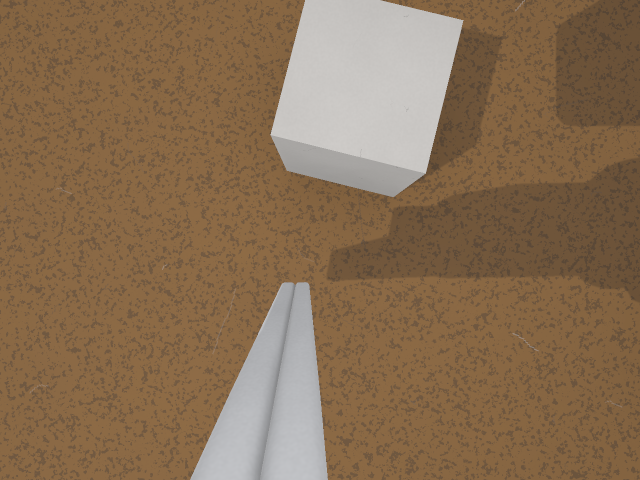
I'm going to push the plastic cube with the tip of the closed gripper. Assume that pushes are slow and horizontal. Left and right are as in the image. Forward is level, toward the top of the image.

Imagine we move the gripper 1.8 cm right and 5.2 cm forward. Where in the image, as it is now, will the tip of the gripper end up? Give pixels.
(345, 152)

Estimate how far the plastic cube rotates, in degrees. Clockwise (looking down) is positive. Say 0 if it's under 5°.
0
